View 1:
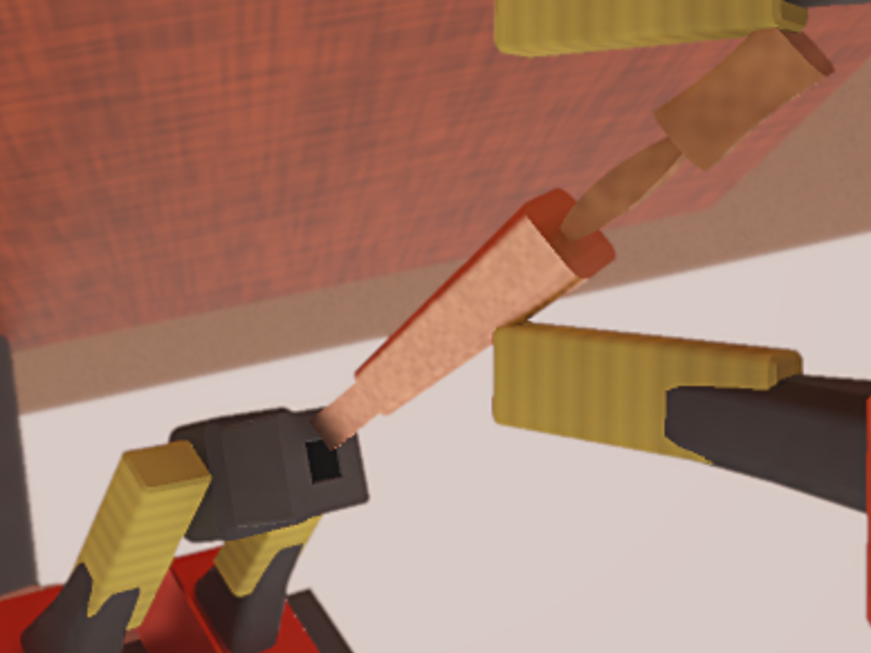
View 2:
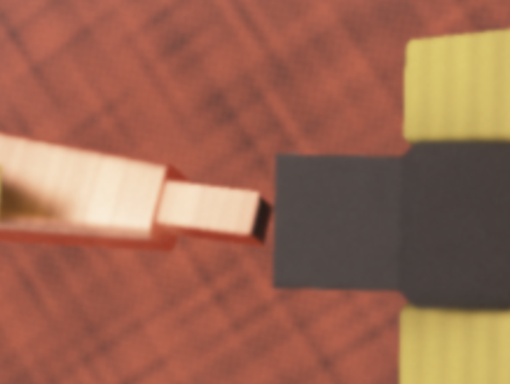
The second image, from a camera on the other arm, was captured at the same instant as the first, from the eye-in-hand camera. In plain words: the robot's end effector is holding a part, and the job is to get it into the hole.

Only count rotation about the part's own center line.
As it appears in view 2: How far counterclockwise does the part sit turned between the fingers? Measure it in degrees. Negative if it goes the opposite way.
-13

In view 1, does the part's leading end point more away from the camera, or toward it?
away

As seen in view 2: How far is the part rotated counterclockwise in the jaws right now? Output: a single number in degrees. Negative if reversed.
-13

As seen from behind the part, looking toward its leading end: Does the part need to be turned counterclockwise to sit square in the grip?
no
